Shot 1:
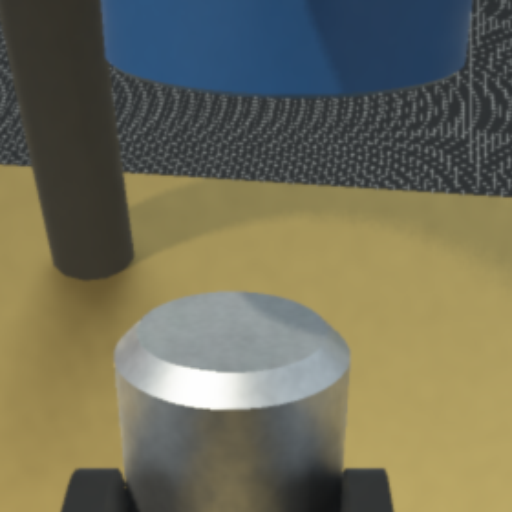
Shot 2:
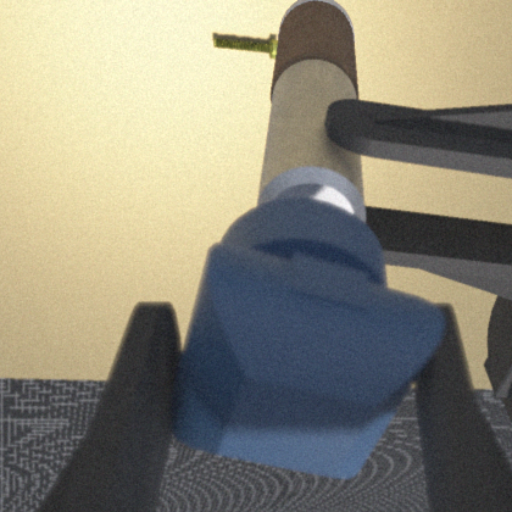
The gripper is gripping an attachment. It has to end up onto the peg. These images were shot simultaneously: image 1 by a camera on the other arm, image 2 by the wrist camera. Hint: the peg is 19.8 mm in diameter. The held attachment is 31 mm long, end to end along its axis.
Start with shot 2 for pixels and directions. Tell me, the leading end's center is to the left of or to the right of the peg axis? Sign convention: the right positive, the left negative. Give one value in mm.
-1.3
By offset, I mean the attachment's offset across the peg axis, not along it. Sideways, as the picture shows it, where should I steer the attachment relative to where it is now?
Further right
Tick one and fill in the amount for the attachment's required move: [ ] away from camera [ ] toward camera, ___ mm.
Away from camera, 4.2 mm
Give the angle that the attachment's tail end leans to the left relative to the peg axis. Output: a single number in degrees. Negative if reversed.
0
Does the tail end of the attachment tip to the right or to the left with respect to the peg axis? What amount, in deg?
0°
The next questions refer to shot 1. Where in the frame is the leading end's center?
[285, 57]
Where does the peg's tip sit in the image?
[232, 329]
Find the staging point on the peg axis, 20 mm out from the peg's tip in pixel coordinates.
[229, 65]
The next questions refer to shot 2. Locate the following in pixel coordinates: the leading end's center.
[300, 271]
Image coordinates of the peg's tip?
[310, 223]
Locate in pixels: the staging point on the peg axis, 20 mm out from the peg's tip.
[308, 293]
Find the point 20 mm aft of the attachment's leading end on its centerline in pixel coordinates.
[296, 363]
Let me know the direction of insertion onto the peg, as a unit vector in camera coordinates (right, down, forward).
[-0.02, -0.70, 0.71]
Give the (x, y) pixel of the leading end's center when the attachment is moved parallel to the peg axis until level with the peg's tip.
[304, 201]
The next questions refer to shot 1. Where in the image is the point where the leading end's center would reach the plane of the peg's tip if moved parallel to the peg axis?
[280, 320]
